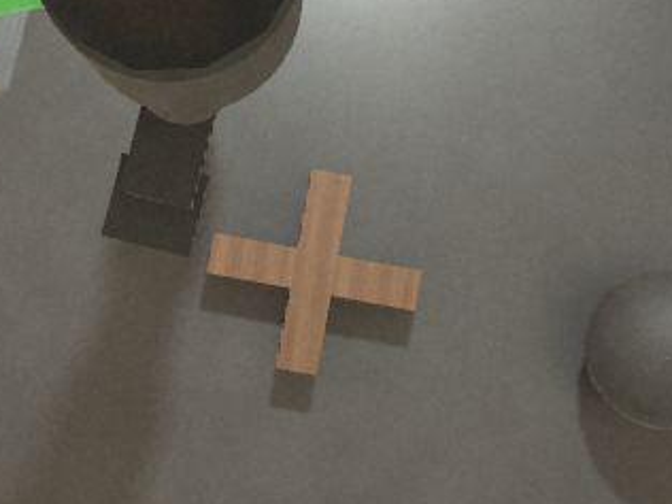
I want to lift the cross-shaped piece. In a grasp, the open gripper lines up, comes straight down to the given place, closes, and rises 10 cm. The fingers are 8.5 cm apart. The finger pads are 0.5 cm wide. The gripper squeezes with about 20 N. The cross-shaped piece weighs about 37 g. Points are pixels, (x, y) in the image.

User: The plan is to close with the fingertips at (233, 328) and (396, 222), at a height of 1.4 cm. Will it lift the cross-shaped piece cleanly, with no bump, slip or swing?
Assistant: Yes.
